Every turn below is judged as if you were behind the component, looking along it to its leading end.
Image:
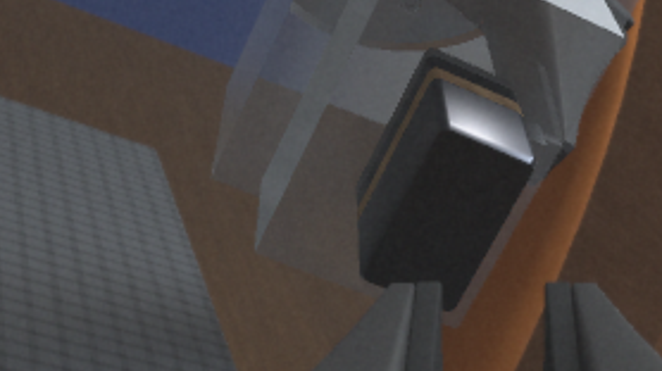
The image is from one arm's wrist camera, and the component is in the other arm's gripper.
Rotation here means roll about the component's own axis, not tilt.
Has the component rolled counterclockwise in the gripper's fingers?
no

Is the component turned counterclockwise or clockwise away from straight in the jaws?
clockwise
